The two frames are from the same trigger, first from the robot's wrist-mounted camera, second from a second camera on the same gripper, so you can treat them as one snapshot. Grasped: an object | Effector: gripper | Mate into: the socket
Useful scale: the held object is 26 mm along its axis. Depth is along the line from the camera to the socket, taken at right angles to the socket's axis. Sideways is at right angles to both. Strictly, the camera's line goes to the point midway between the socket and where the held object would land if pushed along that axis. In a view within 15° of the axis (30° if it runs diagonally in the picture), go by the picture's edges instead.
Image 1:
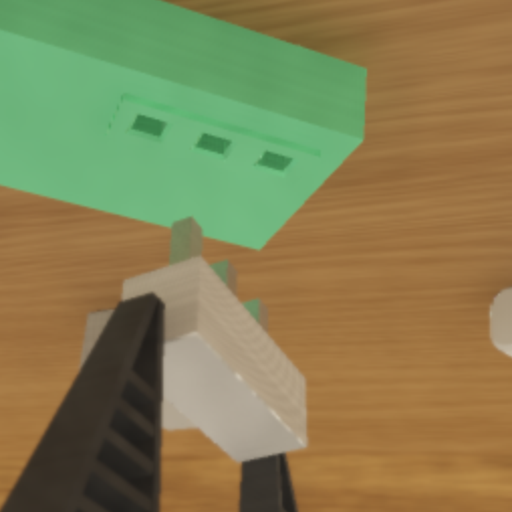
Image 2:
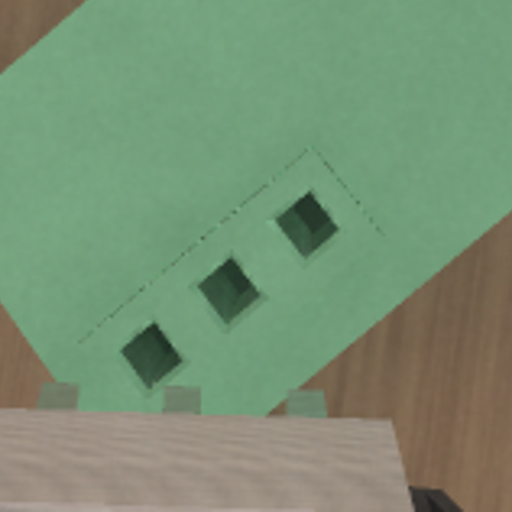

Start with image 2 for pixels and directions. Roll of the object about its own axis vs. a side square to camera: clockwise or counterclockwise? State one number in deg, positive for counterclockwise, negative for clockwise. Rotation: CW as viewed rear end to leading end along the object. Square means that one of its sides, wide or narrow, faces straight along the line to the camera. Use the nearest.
1
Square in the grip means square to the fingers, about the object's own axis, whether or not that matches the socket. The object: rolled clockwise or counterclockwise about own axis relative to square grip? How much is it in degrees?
Counterclockwise, 1°
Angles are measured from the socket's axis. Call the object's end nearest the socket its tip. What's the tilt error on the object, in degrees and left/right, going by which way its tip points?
13° left
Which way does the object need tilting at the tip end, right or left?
Right
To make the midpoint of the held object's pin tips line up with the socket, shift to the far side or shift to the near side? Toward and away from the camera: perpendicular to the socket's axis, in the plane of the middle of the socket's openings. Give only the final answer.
Near side
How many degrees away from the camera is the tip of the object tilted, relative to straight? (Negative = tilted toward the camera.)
-5°
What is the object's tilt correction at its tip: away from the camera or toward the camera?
The tip needs 5° away from the camera.
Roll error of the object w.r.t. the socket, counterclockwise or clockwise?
Clockwise
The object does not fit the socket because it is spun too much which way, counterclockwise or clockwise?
clockwise
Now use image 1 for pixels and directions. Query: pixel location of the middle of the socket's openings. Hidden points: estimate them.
(213, 146)
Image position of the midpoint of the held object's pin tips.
(222, 268)
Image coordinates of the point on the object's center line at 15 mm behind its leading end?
(220, 342)
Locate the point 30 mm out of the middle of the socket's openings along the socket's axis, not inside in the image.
(196, 300)
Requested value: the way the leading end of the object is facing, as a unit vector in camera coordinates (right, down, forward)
[0.00, -0.82, 0.57]
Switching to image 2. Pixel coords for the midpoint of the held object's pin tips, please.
(182, 404)
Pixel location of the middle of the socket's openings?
(227, 292)
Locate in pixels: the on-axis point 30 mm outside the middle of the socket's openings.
(181, 381)
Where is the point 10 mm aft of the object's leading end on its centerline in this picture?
(180, 465)
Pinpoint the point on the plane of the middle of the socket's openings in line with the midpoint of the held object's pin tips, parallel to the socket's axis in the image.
(219, 328)
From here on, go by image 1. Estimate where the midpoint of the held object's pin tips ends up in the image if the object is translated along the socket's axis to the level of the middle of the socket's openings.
(235, 145)
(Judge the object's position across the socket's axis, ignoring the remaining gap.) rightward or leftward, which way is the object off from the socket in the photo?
rightward
